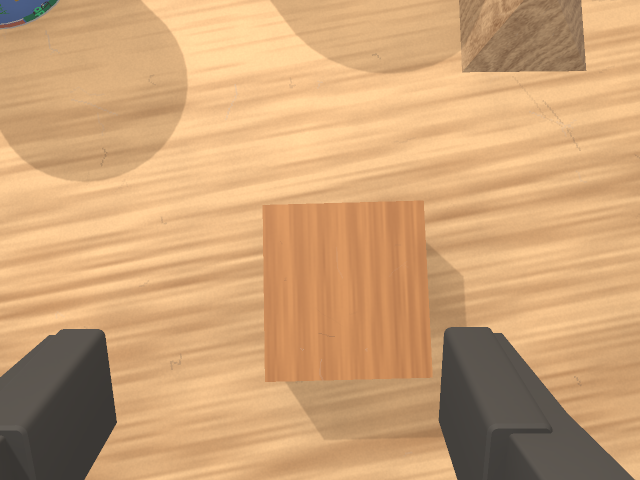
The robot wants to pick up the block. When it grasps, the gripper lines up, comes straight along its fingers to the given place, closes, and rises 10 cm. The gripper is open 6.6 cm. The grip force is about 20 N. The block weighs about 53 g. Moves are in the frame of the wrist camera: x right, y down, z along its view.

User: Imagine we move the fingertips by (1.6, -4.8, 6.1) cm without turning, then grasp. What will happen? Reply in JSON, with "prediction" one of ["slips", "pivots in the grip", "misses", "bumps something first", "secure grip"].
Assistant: {"prediction": "secure grip"}

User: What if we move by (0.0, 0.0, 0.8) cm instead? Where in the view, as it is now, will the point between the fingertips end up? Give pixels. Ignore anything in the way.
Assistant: (278, 368)

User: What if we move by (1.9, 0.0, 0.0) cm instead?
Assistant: (368, 377)

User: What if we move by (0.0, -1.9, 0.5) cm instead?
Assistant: (277, 282)

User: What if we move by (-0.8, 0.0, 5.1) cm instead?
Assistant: (263, 334)

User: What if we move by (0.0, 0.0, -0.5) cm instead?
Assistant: (273, 383)

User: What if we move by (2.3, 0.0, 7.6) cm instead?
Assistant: (363, 322)
